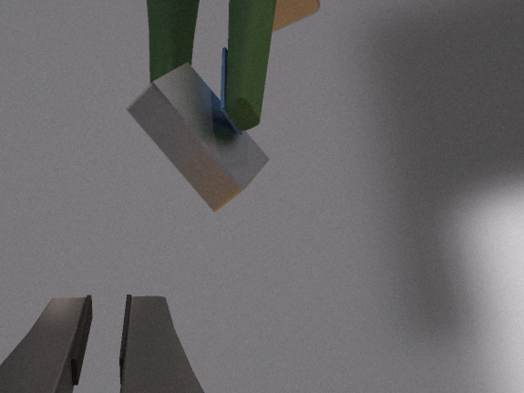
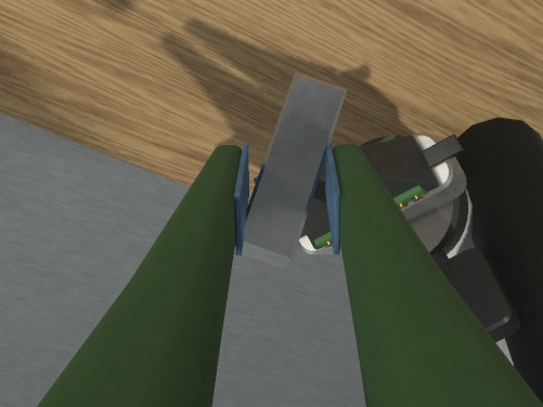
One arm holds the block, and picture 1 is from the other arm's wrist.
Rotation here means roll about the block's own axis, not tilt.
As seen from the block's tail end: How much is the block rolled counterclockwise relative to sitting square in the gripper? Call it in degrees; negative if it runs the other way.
-19.1
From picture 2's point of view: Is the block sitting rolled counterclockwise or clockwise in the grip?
Clockwise
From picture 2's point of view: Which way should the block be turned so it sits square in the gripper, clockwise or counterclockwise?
Counterclockwise
